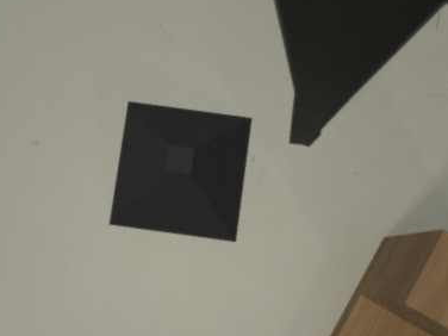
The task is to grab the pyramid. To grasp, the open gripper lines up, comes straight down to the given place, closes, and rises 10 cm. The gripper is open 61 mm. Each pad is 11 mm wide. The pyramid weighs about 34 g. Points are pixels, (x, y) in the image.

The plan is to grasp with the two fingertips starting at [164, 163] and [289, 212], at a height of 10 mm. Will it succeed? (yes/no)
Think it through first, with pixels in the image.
Way in: a finger hits the pyramid at [165, 145].
Answer: no
